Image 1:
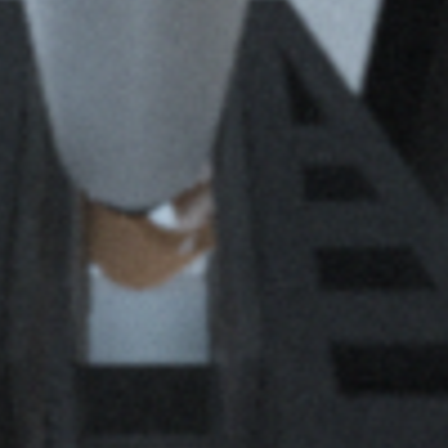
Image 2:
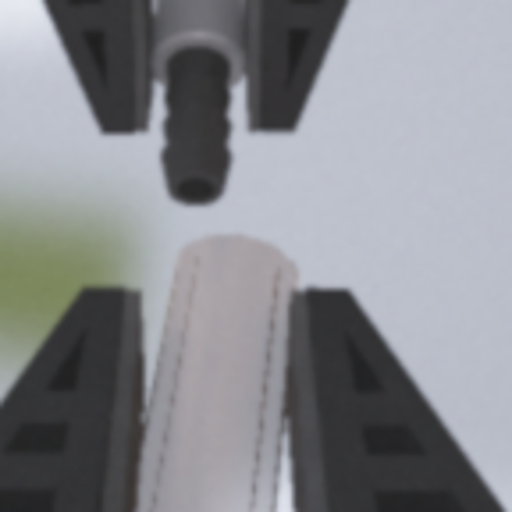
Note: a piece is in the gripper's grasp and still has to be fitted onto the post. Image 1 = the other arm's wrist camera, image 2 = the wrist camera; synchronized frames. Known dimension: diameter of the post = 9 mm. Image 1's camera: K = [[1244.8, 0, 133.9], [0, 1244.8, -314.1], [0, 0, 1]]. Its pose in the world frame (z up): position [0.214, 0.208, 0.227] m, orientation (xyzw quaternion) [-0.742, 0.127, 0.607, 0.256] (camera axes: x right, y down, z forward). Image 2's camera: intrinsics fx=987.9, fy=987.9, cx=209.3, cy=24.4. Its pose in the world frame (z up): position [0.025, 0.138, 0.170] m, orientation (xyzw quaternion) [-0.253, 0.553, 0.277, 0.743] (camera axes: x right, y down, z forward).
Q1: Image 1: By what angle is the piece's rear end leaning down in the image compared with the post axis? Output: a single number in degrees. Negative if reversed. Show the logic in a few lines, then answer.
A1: Leading end at x=180, y=180
20 mm back along its center line: x=150, y=214
If it were straight, that would be at x=174, y=215
The difference has a component of 0.6 px up in the image
At about 9.24 px/mm, that's 0.6 / 9.24 = 0.1 mm
Its rear end leans asin(0.1 / 20) = 0° that way
So: 0
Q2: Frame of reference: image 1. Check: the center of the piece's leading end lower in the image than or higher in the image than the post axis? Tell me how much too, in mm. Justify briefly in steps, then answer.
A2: Leading end at x=180, y=180, post at x=133, y=175
Gap along the axis ≈ 9.9 mm
Pushed straight on, it lands at x=184, y=159
Its miss has a component of 15.7 px up in the image
Scale that way ≈ 11.01 px/mm
Offset = 15.7 / 11.01 = 1.4 mm
So: Higher, 1.4 mm
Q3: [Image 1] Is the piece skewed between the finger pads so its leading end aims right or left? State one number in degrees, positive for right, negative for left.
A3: 8
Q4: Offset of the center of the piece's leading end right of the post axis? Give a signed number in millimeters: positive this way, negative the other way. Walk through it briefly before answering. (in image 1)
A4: Leading end at x=180, y=180, post at x=133, y=175
Gap along the axis ≈ 9.9 mm
Pushed straight on, it lands at x=184, y=159
Its miss has a component of 51.0 px right
Scale that way ≈ 10.48 px/mm
Offset = 51.0 / 10.48 = 4.9 mm
So: 4.9
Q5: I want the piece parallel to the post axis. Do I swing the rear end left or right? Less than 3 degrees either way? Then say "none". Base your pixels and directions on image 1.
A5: Right
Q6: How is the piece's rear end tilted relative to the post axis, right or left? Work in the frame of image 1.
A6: Left
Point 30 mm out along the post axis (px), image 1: x=132, y=228
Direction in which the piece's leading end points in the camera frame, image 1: [0.14, -0.53, -0.84]
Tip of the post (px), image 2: x=195, y=189
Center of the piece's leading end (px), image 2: x=237, y=268
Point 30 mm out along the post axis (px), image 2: x=190, y=438
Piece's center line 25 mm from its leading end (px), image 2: x=204, y=494
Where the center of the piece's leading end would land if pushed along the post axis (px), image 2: x=236, y=196
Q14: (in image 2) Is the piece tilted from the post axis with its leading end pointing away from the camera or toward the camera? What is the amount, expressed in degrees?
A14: 0 degrees
